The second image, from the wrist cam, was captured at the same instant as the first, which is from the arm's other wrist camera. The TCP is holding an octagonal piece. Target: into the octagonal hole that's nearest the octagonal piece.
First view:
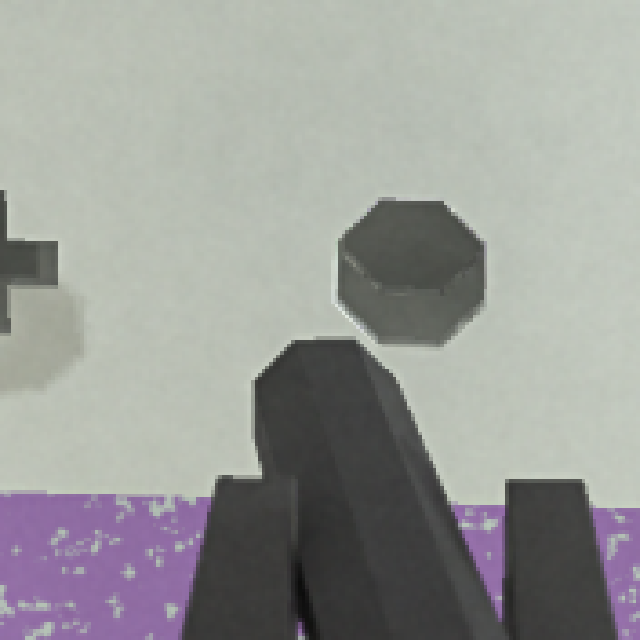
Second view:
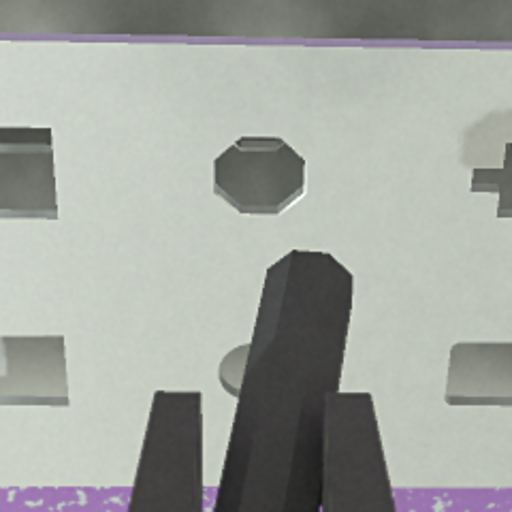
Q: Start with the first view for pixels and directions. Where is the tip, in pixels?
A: (325, 408)
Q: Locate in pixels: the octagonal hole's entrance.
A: (410, 274)
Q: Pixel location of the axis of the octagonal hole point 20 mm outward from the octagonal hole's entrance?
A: (405, 340)
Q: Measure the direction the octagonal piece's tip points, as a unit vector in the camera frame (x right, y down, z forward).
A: [-0.15, -0.37, 0.92]
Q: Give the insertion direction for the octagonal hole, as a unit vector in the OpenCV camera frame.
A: [-0.01, -0.37, 0.93]
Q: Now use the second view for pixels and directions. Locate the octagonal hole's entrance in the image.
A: (260, 177)
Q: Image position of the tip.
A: (309, 287)
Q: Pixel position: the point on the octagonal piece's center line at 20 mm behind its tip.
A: (290, 390)
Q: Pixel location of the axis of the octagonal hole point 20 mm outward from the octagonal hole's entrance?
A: (262, 264)
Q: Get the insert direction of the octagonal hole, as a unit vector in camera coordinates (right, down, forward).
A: [-0.04, -0.68, 0.73]
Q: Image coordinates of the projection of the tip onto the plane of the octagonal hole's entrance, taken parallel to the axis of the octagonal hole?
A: (302, 159)
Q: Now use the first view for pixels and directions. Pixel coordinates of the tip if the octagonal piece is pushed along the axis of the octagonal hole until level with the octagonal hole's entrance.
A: (340, 307)
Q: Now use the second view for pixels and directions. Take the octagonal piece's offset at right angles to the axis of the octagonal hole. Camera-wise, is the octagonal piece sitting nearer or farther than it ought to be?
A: nearer
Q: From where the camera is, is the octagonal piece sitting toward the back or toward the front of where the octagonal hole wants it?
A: front
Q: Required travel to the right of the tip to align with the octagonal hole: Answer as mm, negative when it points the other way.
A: -5.8
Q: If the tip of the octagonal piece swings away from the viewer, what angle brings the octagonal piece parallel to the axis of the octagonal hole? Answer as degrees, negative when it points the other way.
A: -1
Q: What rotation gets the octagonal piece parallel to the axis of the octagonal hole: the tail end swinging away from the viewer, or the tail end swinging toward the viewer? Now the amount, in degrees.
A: 1° away
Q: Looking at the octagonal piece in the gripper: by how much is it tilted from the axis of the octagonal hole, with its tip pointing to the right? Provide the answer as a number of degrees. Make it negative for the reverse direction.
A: +8
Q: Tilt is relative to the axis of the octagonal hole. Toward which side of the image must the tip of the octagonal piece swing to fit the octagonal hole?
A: Left
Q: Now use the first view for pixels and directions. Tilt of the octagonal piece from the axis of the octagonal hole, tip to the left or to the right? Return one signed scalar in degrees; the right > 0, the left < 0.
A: -8
